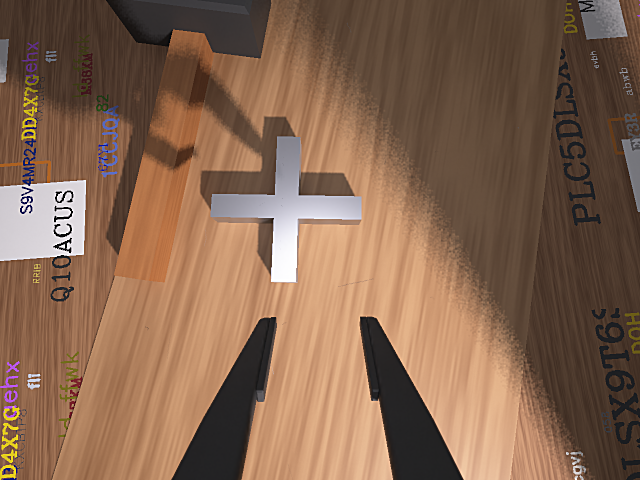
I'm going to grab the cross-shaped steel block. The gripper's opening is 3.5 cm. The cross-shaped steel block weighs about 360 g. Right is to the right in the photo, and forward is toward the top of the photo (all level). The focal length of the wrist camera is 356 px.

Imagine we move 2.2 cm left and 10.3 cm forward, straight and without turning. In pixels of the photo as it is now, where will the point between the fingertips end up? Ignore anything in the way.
(272, 97)

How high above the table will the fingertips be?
8.5 cm

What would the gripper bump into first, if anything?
Nothing
